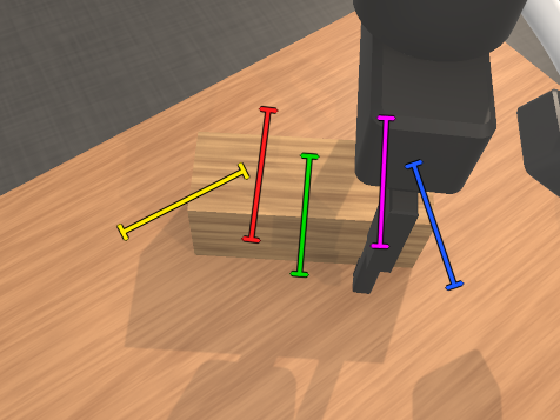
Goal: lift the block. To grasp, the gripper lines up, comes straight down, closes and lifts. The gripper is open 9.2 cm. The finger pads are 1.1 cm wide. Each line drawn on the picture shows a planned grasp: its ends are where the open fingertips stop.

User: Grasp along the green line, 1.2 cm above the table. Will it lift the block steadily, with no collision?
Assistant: Yes.
